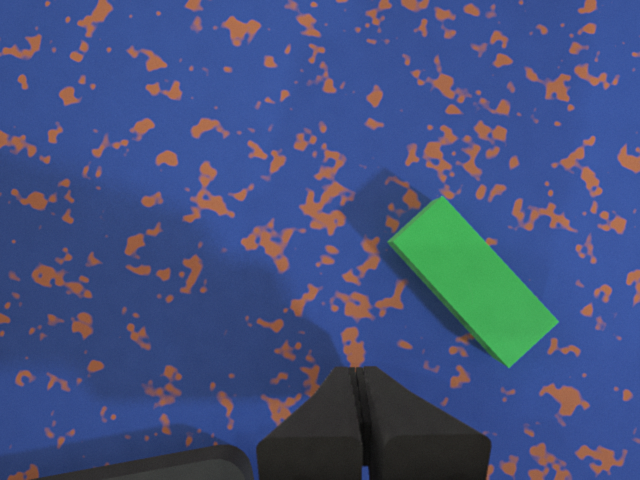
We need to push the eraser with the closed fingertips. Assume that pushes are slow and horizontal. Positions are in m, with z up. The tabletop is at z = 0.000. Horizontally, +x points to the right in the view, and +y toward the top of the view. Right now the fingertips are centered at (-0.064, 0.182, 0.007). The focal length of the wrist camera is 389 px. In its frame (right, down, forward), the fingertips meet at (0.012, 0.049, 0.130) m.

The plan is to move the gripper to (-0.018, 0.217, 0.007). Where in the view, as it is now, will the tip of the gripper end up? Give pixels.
(493, 282)

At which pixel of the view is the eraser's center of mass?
(468, 280)

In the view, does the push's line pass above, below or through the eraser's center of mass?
Below it

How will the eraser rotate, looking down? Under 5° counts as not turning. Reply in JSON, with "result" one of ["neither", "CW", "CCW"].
{"result": "CCW"}

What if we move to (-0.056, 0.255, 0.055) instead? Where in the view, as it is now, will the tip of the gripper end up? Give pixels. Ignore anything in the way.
(409, 121)

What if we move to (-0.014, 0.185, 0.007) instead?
(505, 378)

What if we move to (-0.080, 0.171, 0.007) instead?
(308, 419)

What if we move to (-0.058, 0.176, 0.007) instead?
(374, 406)
